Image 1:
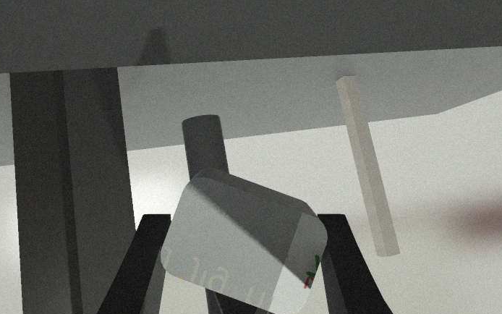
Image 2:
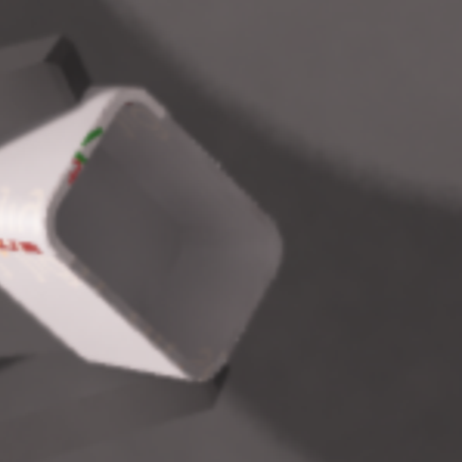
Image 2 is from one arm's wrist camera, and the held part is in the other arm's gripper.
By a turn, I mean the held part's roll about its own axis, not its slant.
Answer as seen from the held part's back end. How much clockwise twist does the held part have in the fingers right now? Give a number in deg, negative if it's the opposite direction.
20
